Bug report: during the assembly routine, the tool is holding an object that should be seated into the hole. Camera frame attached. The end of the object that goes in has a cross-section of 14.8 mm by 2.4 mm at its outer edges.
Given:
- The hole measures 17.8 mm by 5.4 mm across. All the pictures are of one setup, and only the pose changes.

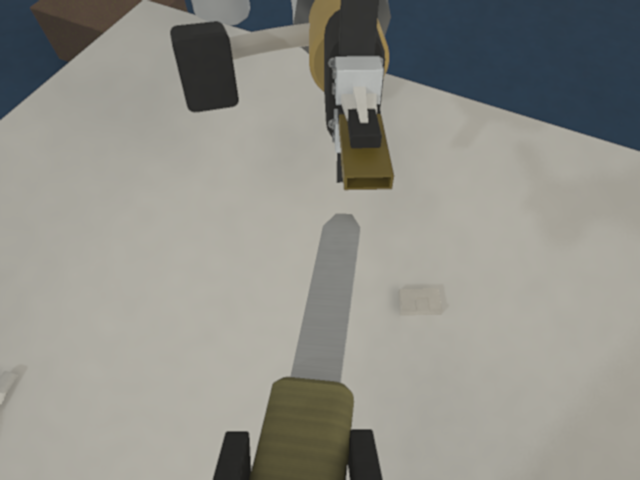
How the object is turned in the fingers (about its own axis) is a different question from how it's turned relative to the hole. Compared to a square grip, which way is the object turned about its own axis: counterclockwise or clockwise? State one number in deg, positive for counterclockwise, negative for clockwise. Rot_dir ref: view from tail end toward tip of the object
7

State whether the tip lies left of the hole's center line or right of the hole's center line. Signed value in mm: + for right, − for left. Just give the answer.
-11.4

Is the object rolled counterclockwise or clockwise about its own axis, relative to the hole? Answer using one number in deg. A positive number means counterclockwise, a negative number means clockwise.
6

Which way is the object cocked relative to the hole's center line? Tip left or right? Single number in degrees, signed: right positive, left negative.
10

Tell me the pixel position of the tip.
[344, 214]

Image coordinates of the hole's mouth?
[368, 182]

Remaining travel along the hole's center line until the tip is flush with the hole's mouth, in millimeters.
10.7 mm

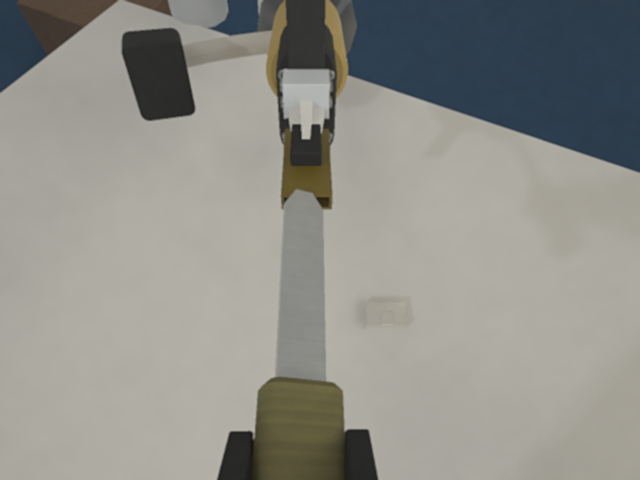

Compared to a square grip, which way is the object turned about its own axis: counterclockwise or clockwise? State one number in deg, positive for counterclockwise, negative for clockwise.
-19

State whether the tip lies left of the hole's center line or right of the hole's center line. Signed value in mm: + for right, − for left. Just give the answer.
-1.2

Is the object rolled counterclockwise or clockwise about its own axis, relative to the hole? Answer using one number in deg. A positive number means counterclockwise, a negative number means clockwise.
-19

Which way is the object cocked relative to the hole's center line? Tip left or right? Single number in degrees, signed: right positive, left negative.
0

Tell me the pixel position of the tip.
[303, 192]

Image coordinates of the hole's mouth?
[306, 202]

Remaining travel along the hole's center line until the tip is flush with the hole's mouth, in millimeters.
0.3 mm
